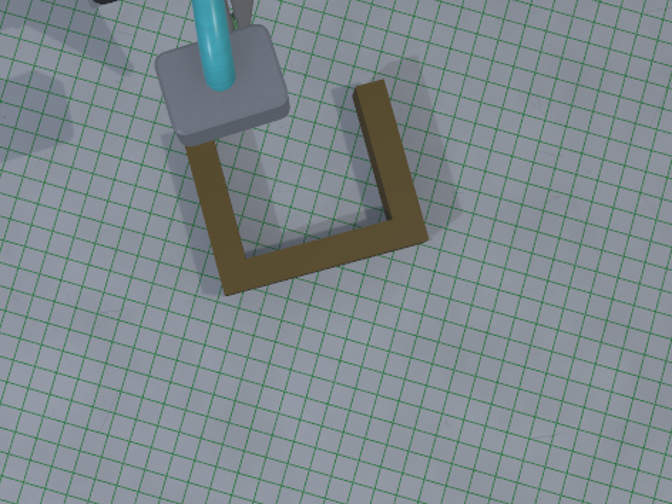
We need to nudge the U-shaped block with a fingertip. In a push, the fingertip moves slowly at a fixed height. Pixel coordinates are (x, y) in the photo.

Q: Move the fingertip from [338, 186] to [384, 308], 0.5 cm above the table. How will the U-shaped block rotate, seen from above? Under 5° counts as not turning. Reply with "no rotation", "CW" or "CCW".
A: CW
